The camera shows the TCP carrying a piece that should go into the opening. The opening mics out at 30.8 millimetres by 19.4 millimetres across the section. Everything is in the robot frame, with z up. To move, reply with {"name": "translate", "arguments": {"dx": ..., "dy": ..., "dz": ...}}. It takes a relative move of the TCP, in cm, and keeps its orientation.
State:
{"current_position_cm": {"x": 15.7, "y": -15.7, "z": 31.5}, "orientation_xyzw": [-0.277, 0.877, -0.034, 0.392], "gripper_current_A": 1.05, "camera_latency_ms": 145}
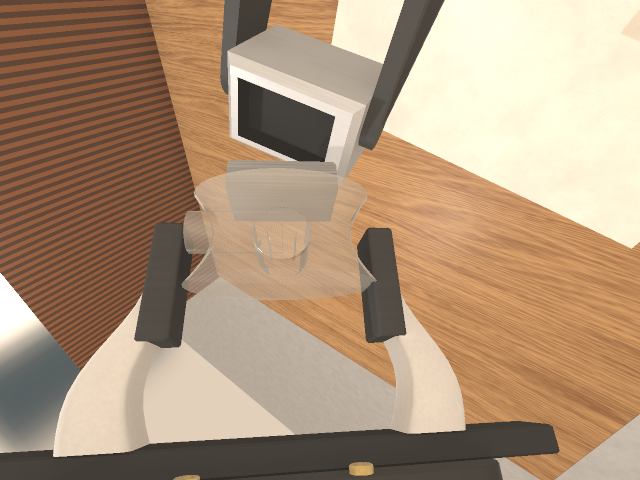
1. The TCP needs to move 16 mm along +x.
{"name": "translate", "arguments": {"dx": 1.6, "dy": 0.0, "dz": 0.0}}
